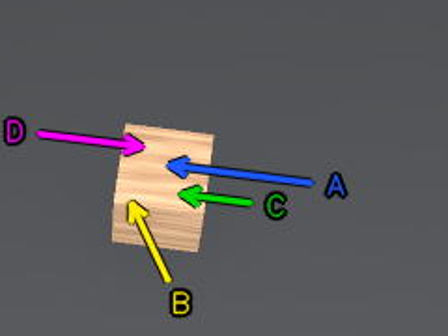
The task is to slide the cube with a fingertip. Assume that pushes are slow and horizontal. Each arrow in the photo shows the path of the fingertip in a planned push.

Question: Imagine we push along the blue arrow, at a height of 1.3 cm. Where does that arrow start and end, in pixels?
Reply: From [310, 182] to [170, 165]

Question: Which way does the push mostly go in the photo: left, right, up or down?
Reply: left

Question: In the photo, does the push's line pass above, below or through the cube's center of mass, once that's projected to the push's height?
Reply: Above it

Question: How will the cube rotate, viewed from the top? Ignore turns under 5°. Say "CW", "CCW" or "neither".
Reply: CCW
